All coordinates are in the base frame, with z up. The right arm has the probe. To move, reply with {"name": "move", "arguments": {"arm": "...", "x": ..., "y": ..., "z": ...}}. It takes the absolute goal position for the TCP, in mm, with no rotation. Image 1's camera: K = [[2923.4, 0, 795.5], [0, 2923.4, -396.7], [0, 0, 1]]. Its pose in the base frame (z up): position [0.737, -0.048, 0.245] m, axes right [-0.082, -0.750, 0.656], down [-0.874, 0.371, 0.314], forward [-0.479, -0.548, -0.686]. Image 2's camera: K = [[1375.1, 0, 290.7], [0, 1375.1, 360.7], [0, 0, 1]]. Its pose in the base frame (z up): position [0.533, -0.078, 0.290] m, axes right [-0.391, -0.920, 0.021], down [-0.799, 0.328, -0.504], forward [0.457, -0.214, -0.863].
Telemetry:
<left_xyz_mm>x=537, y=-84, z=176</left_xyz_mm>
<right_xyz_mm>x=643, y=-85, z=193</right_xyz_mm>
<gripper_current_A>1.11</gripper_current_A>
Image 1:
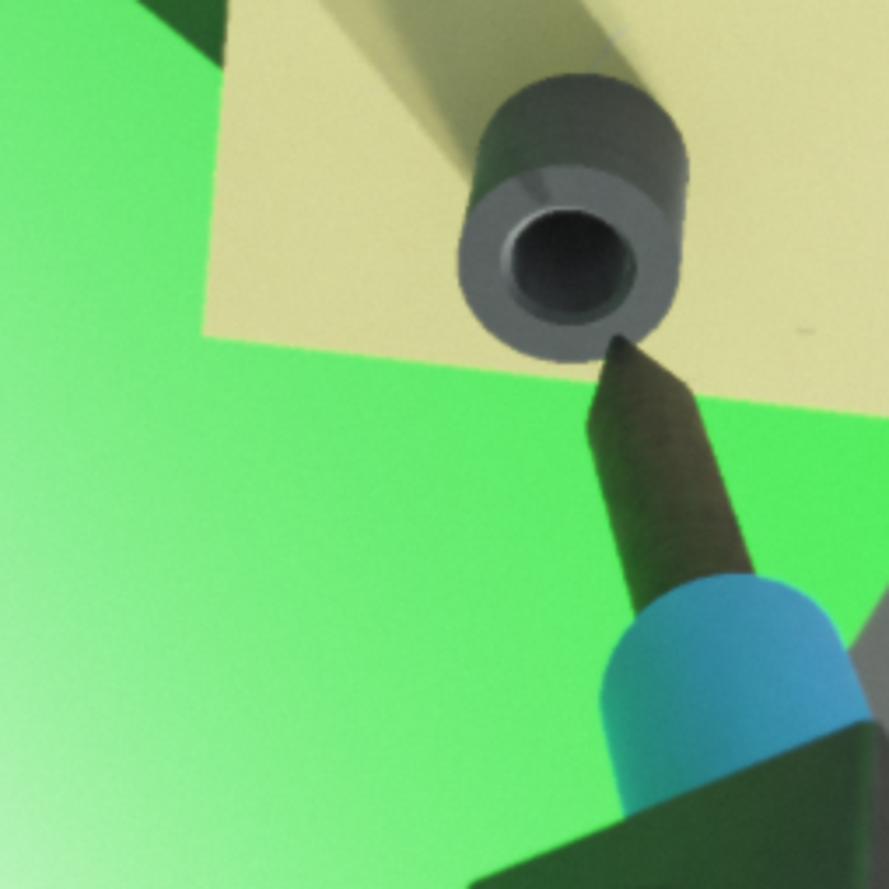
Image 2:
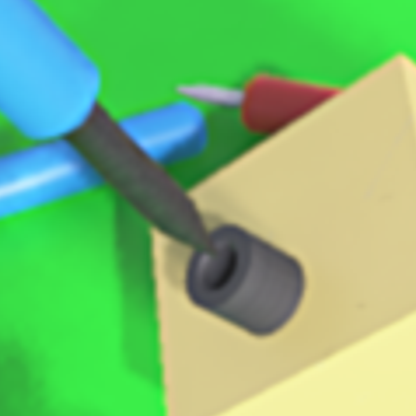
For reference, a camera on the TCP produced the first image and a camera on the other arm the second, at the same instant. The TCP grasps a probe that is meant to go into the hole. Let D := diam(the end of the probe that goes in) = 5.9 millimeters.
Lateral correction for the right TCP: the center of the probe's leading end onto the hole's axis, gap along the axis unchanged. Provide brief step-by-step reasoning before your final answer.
Now at x=643, y=-85, z=193
Move by x=2, y=2, z=-2
x: 643 + 2 = 645
y: -85 + 2 = -83
z: 193 - 2 = 191
So: {"name": "move", "arguments": {"arm": "right", "x": 645, "y": -83, "z": 191}}

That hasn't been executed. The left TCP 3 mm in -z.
{"name": "move", "arguments": {"arm": "left", "x": 537, "y": -84, "z": 173}}
